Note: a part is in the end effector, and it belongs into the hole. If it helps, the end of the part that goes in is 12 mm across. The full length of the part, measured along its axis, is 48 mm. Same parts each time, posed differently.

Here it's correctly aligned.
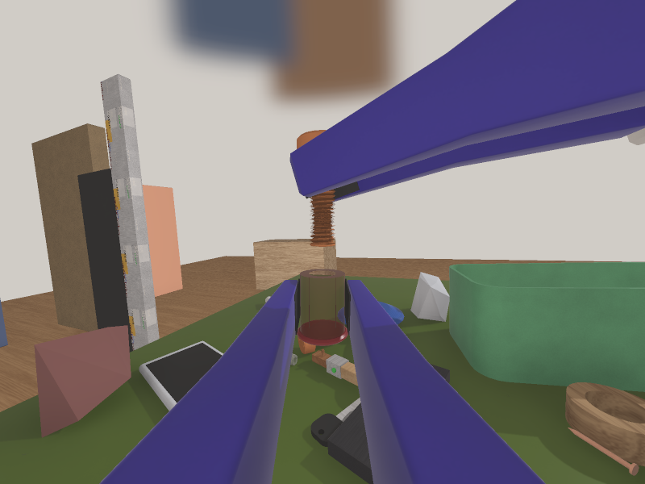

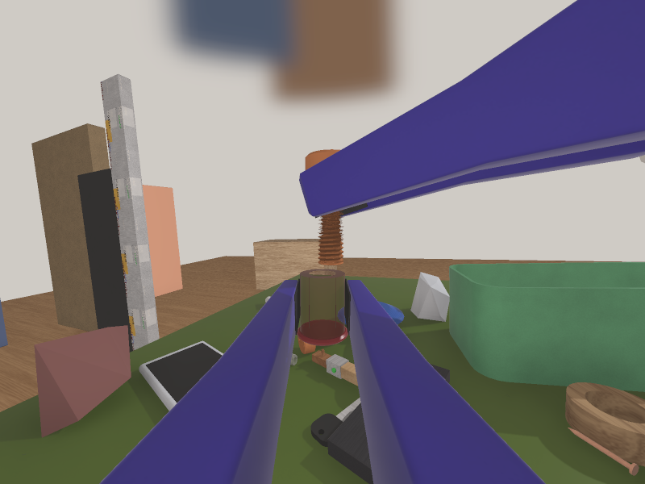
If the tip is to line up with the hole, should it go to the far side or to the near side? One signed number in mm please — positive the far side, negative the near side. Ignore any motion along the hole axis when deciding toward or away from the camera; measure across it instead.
1.4

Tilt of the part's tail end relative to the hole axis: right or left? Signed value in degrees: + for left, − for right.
0
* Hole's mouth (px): (322, 273)
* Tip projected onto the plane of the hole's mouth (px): (330, 273)
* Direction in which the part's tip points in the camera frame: [0.00, 1.00, 0.09]
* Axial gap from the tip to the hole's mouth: 5.0 mm

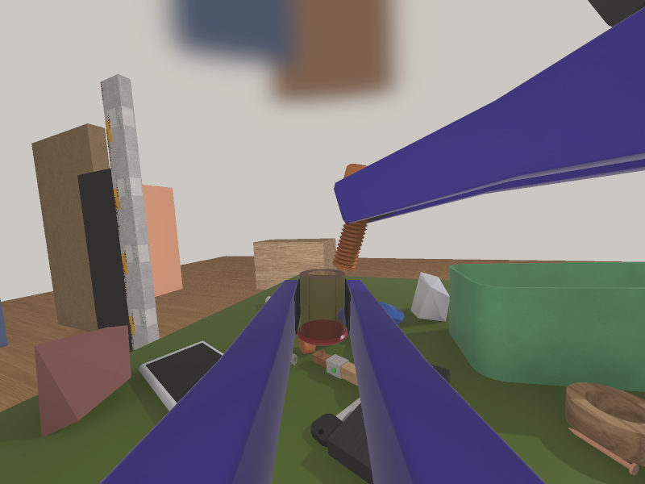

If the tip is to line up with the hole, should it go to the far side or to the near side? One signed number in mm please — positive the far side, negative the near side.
-8.7

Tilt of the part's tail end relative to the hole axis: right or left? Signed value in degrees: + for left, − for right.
-15
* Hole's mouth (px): (322, 273)
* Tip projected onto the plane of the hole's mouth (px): (343, 269)
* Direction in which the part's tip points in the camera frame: [-0.25, 0.95, 0.19]
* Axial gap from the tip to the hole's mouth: 1.6 mm

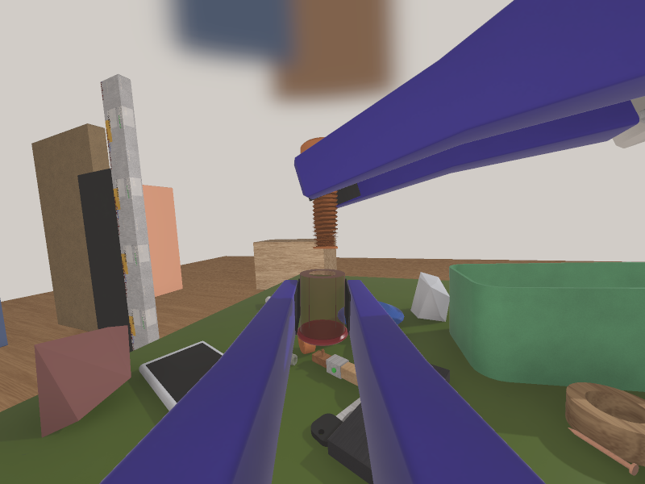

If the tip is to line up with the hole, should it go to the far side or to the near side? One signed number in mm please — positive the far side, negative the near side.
-0.7

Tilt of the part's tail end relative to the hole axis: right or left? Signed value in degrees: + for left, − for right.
0
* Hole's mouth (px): (322, 273)
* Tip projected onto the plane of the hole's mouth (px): (325, 272)
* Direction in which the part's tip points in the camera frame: [0.01, 1.00, -0.02]
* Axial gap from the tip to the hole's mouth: 11.3 mm

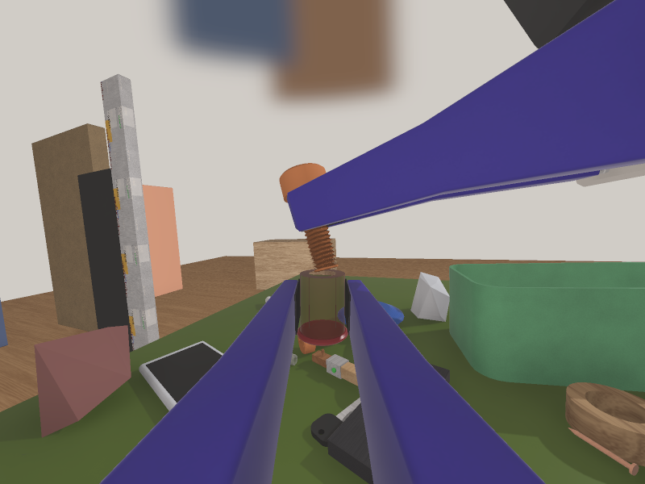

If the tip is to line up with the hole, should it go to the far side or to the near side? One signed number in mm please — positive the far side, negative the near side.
0.7

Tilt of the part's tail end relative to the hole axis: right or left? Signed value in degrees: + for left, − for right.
14
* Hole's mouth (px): (322, 273)
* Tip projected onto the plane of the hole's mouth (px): (326, 273)
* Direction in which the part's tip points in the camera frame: [0.25, 0.96, -0.13]
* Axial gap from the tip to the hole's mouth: 1.9 mm

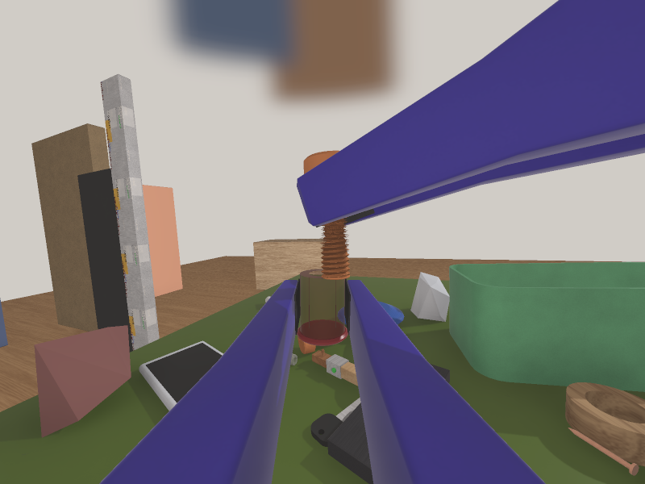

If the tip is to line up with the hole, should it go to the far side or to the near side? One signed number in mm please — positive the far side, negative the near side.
13.5

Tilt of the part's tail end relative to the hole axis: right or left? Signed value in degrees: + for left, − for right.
2
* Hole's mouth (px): (322, 273)
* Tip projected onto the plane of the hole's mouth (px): (335, 280)
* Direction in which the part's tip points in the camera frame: [0.03, 1.00, 0.05]
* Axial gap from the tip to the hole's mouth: 1.3 mm
